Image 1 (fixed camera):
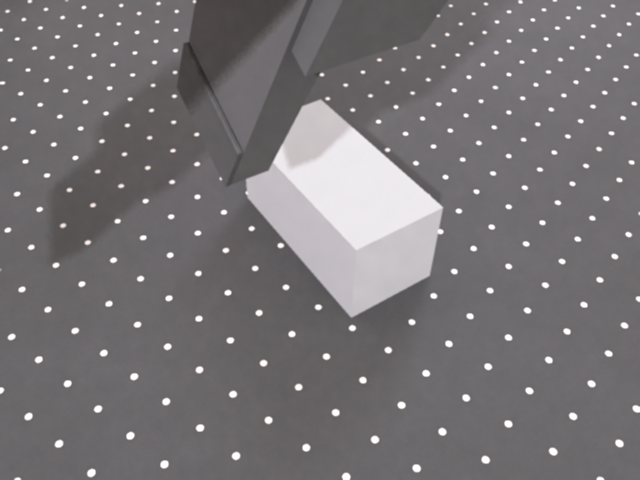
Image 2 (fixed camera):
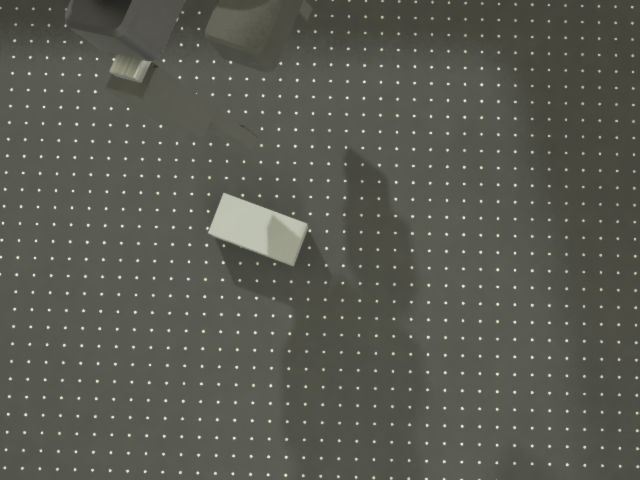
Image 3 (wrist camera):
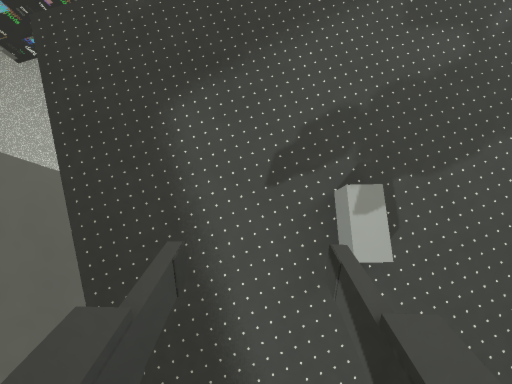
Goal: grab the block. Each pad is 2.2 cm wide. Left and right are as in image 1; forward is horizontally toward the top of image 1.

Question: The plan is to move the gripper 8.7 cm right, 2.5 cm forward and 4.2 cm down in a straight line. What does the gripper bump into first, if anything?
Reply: Nothing
